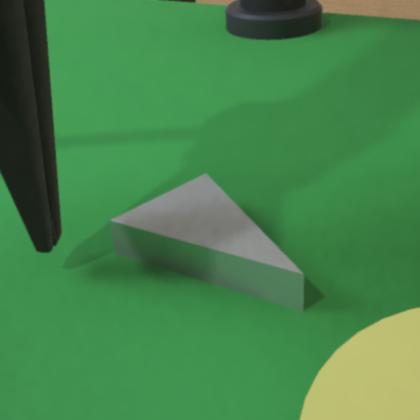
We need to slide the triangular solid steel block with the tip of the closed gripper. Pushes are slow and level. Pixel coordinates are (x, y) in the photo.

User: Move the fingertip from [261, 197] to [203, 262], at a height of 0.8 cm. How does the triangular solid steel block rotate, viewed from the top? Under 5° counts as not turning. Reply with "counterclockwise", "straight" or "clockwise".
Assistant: clockwise
